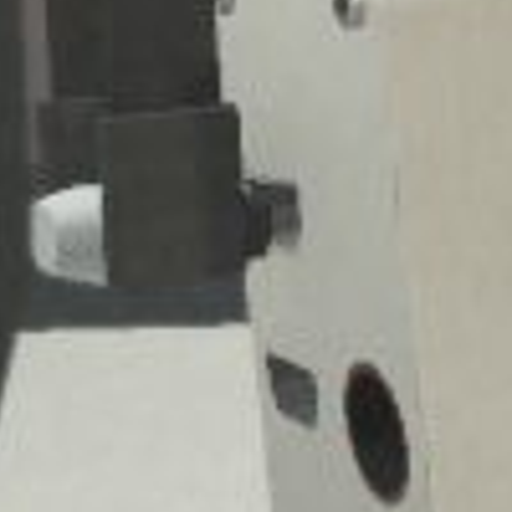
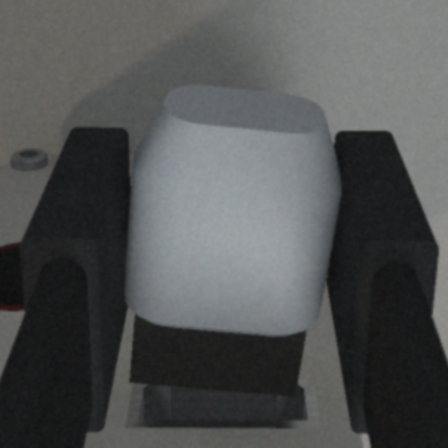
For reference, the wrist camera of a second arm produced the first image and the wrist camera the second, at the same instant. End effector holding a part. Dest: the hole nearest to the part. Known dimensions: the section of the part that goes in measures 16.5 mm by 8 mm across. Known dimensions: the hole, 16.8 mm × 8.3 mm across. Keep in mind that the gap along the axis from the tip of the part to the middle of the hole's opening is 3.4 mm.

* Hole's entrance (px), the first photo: (273, 214)
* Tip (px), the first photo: (254, 222)
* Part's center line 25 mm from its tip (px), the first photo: (74, 235)
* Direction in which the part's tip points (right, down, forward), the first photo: [0.94, 0.00, 0.35]
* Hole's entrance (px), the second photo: (223, 394)
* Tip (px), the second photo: (213, 363)
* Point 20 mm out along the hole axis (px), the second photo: (225, 218)
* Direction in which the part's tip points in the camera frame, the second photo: [-0.11, 0.92, 0.38]
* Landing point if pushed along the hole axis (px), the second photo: (213, 392)
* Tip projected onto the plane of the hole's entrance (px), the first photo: (277, 217)
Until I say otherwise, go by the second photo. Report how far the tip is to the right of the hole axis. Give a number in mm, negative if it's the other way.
-1
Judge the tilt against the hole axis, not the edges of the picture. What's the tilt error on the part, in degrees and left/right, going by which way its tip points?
5° left
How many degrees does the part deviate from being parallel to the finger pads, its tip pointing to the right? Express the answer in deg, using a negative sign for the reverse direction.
-5
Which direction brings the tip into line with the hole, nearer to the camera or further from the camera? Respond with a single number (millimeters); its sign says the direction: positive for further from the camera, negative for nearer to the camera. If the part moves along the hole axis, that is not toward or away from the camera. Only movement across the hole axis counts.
0
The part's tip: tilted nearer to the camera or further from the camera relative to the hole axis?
Further
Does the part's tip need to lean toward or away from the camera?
It needs to lean toward the camera.
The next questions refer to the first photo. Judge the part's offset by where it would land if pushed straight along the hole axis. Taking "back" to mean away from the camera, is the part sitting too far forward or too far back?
too far forward
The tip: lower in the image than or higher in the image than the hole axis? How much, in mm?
Lower, 1 mm
